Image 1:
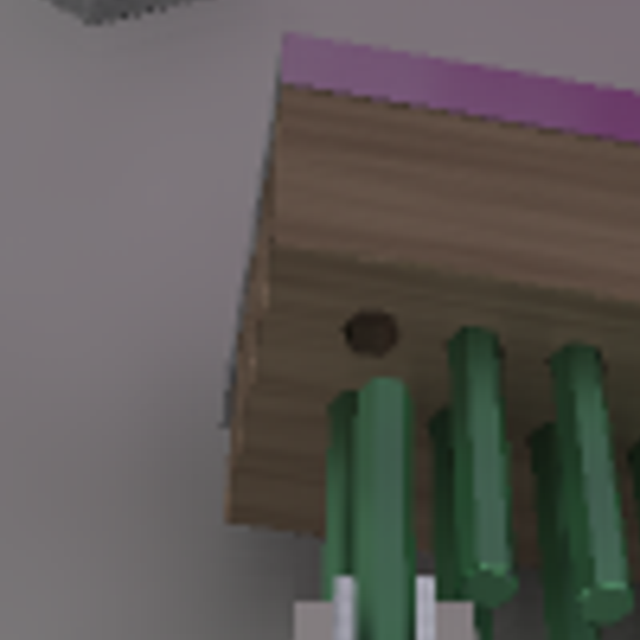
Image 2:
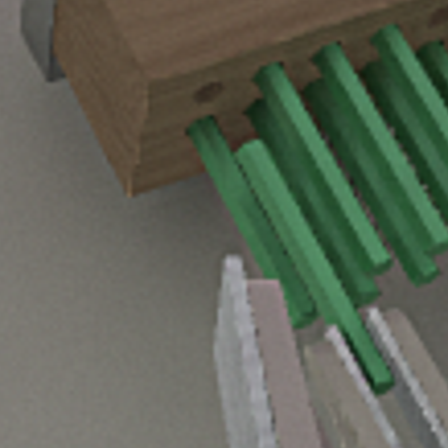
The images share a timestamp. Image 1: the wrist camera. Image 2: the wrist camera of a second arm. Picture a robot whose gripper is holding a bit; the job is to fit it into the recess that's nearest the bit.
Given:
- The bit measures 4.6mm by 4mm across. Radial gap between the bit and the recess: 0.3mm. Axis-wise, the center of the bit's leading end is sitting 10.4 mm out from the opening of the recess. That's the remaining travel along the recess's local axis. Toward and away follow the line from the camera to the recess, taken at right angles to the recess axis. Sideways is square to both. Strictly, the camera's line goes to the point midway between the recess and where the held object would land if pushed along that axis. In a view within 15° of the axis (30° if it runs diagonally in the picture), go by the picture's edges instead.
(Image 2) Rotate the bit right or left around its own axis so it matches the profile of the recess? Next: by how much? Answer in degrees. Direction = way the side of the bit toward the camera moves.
Hard to tell from this view: somewhere between 29° left and 4° right. A closer look or another angle would help.

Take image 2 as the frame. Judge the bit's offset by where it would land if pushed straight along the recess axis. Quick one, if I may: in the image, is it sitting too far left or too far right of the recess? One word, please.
right

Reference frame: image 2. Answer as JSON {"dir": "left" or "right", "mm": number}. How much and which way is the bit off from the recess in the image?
{"dir": "right", "mm": 1.2}

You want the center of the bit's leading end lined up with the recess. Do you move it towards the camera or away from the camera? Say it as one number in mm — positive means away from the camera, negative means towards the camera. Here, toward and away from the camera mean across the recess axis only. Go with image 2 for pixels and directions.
0.1

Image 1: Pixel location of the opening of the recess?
(371, 333)

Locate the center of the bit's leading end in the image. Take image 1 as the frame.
(384, 396)

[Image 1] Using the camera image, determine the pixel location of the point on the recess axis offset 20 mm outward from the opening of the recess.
(370, 468)

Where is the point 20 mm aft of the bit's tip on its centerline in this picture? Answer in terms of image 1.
(384, 544)

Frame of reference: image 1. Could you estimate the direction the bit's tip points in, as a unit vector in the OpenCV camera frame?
[0.00, -0.63, 0.78]

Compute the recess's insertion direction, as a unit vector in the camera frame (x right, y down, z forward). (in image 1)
[0.00, -0.63, 0.78]

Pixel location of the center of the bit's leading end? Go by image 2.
(249, 147)

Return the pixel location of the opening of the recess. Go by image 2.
(208, 92)

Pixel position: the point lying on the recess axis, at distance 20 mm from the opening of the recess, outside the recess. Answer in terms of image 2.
(272, 209)

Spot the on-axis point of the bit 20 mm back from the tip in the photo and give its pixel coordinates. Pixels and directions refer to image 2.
(315, 268)

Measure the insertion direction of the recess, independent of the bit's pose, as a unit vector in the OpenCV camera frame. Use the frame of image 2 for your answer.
[-0.36, -0.82, 0.44]

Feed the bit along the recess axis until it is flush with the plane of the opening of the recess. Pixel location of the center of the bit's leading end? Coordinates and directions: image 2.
(216, 87)

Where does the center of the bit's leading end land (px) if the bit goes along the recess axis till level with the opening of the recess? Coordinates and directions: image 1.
(384, 329)

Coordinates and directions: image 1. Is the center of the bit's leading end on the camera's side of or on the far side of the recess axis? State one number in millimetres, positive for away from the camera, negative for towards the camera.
-0.4
